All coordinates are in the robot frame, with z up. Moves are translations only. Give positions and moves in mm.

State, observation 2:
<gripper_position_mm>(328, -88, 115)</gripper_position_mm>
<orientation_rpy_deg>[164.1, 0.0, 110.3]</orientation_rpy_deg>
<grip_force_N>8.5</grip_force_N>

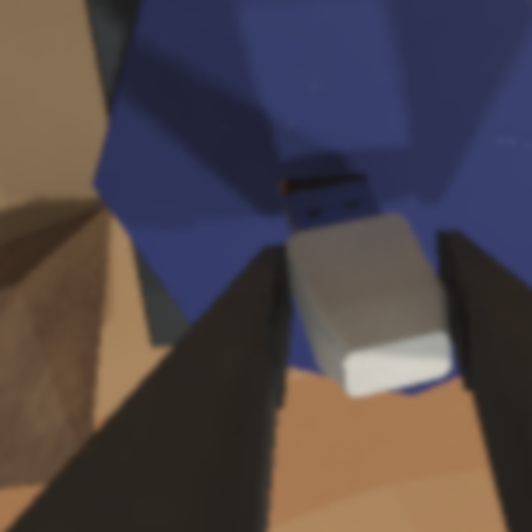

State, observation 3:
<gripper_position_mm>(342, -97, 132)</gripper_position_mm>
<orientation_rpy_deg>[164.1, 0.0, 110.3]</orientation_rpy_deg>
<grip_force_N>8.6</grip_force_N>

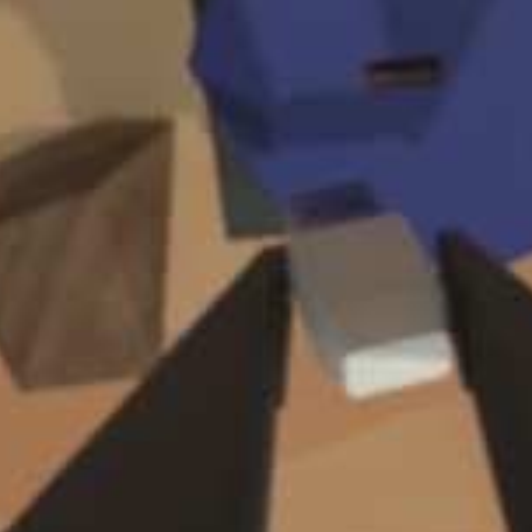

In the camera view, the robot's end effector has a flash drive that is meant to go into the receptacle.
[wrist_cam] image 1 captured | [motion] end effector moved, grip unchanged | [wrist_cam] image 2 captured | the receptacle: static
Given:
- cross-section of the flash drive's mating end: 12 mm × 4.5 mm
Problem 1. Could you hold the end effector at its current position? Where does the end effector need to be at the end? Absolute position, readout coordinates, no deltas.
(342, -97, 132)
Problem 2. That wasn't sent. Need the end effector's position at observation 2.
(328, -88, 115)
